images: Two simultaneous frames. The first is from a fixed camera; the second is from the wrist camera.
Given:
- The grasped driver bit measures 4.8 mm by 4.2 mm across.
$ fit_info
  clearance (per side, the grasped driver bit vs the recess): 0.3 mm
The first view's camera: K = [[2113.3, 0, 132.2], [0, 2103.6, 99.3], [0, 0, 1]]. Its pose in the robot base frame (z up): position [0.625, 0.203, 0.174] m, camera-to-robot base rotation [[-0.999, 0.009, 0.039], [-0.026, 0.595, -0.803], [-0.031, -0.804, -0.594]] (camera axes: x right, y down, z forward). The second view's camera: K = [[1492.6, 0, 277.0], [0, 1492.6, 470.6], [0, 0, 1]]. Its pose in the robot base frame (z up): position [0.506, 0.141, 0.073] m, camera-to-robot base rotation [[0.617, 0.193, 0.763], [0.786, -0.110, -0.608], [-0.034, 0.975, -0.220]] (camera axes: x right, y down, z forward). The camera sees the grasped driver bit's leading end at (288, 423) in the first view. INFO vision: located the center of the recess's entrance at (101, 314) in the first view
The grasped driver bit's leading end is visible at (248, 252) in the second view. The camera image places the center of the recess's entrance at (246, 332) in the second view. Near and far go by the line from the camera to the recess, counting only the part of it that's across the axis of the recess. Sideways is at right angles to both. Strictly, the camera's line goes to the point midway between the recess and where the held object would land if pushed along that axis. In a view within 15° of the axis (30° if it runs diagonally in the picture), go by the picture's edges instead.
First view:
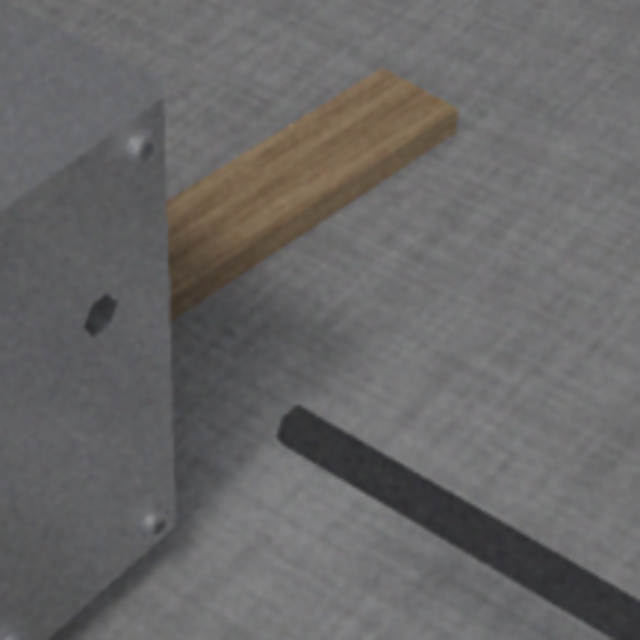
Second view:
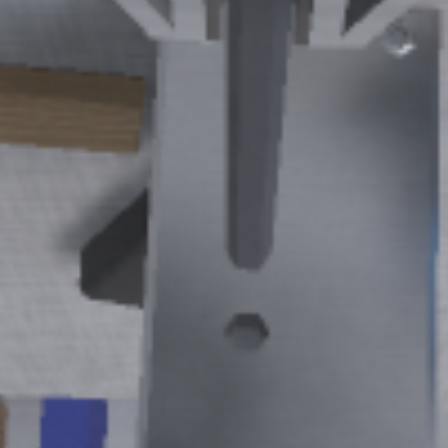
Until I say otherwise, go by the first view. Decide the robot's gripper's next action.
It's lined up and straight, so guide it straight in.

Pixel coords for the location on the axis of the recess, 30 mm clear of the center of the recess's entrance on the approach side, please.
(318, 440)

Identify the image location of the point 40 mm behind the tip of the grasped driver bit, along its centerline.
(627, 620)

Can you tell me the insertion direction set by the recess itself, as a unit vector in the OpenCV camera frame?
[-0.75, -0.38, 0.55]

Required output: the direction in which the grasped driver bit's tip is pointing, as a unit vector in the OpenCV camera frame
[-0.75, -0.38, 0.55]

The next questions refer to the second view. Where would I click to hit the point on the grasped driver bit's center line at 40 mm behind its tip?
(256, 65)

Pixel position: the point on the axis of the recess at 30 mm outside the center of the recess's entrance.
(250, 240)

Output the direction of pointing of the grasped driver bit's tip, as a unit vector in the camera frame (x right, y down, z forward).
[-0.03, 0.22, 0.98]

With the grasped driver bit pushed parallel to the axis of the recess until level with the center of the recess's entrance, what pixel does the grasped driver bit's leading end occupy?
(245, 330)

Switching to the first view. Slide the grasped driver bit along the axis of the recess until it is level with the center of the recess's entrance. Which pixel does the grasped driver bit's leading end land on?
(102, 315)

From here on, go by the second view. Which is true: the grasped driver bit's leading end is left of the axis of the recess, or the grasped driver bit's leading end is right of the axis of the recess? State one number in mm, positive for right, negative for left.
0
